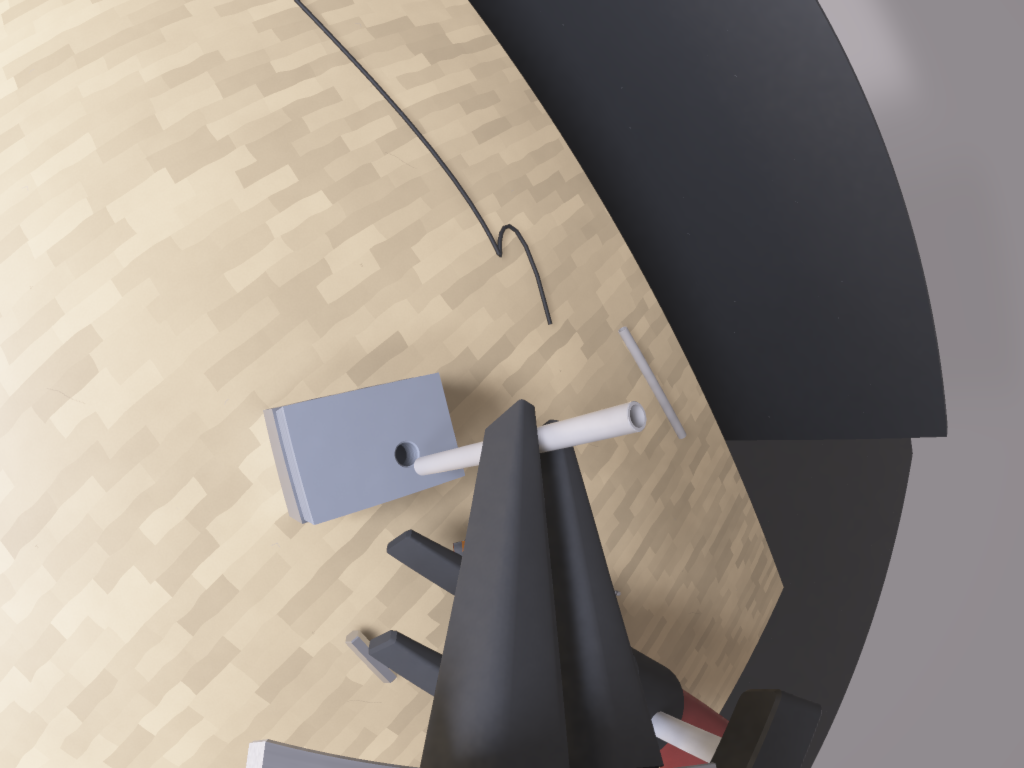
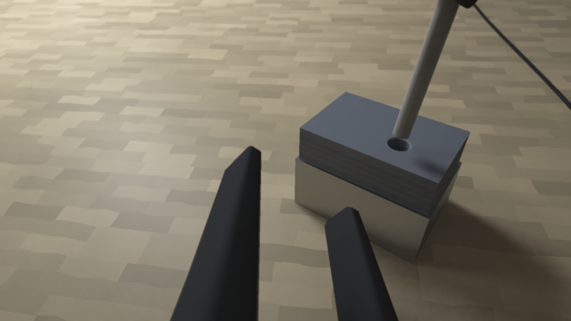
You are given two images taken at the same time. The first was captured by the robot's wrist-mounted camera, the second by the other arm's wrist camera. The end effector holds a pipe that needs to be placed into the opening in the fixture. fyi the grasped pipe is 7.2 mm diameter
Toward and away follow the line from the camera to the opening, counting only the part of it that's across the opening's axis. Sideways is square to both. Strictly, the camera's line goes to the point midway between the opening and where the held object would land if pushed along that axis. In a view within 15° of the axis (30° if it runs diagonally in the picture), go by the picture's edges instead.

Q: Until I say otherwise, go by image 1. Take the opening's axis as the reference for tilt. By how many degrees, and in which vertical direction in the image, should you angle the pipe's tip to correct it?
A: 5.4° up

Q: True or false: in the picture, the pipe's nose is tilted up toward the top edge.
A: False

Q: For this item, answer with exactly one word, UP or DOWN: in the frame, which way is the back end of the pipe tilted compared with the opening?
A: UP

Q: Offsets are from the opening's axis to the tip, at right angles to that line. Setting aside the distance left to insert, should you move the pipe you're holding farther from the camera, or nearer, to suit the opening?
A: Nearer

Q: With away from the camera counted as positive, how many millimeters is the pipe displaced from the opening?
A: 2 mm

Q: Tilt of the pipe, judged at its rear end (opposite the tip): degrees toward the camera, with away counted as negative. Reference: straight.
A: -3.4°

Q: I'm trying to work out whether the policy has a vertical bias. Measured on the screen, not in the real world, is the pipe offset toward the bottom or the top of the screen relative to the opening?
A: Bottom
